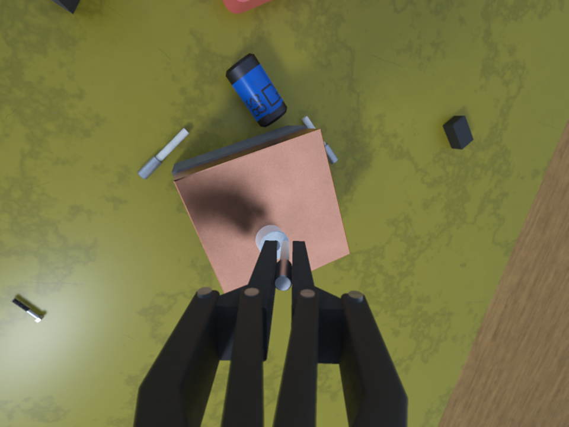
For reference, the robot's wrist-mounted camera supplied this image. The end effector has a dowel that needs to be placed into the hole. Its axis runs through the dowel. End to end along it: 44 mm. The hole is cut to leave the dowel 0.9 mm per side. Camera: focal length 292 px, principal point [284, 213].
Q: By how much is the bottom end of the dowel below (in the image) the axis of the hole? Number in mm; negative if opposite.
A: -0.8
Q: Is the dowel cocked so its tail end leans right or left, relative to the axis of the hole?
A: left
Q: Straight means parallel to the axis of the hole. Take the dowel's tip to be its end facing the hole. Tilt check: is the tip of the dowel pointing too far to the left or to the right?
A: right
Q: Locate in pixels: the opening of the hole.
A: [274, 245]
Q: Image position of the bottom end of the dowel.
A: [285, 244]
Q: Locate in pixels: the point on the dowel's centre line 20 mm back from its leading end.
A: [284, 259]
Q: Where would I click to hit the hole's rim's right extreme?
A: [280, 245]
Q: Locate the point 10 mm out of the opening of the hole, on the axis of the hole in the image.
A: [280, 252]
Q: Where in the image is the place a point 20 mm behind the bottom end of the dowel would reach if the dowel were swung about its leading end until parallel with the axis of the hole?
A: [297, 259]
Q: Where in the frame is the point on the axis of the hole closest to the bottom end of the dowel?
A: [275, 247]
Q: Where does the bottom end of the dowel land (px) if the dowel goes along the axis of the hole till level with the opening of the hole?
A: [284, 243]
